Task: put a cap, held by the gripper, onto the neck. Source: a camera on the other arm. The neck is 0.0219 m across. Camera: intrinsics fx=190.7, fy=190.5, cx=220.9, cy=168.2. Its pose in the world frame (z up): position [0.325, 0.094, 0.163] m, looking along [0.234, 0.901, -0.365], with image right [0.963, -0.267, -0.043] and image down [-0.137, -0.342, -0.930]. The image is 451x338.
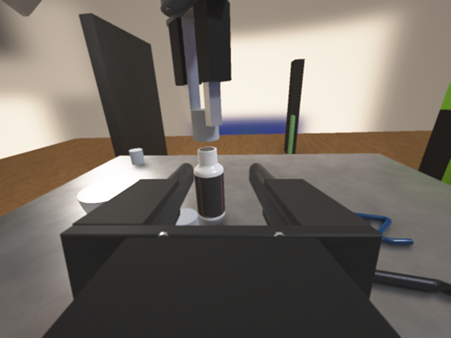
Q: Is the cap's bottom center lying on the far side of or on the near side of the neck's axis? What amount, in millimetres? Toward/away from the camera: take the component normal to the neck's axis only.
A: Can't tell exactly from this view: probably between 10.0 mm to the near side and 8.0 mm to the far side. A closer look or another angle would help.
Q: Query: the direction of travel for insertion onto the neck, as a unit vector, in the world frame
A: [0.00, 0.00, -1.00]
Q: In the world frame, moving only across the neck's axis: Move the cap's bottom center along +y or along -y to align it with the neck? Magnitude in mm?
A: Can't tell exactly from this view: somewhere between 3.0 mm -y and 12.0 mm +y. I'd look again from closer, or from another side.
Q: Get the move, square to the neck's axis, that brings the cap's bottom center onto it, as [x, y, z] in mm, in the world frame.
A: [0.0, 0.1, 0.0]
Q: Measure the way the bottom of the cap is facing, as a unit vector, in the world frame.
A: [0.00, 0.00, -1.00]
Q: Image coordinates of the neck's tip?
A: (207, 149)
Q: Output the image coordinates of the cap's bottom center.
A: (206, 138)
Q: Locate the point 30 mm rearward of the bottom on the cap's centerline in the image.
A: (204, 111)
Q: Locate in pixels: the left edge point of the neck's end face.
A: (197, 149)
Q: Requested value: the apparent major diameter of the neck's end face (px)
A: 18 px
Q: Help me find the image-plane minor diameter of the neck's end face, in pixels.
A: 5 px
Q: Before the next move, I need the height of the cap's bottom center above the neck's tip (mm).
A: 11.8 mm
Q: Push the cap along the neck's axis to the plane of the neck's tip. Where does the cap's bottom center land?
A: (207, 149)
